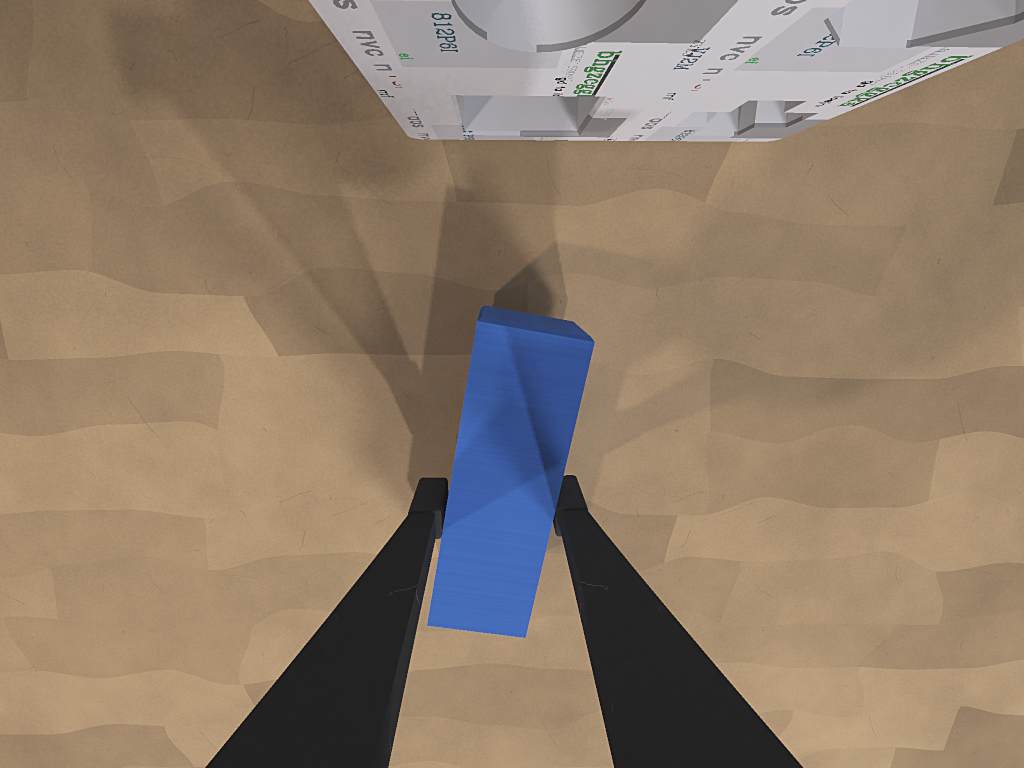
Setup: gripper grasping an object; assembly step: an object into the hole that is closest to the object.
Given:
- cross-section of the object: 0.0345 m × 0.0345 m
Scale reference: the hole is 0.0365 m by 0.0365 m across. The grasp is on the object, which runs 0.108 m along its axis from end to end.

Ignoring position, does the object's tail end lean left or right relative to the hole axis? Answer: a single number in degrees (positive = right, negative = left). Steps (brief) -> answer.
Leading end at (532, 319)
50 mm back along its center line: (505, 460)
If it were straight, that would be at (531, 462)
The difference has a component of 26.1 px left
At about 2.86 px/mm, that's 26.1 / 2.86 = 9.1 mm
Its tail end leans asin(9.1 / 50) = 10° that way, so its leading end points right
Answer: -10

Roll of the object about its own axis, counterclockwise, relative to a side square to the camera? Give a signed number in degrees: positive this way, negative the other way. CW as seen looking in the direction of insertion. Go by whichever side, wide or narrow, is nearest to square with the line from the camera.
-6

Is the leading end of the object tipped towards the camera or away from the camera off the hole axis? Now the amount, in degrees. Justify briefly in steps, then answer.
If it were straight, the object would be seen about 97° from end-on
It's seen about 97° from end-on
Its tail end leans 97 - 97 = 0°
Answer: 0 degrees
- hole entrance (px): (524, 118)
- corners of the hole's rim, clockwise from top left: (455, 96), (601, 97), (577, 135), (464, 134)
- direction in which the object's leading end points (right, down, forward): [0.18, -0.95, -0.26]
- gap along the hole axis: 57.6 mm
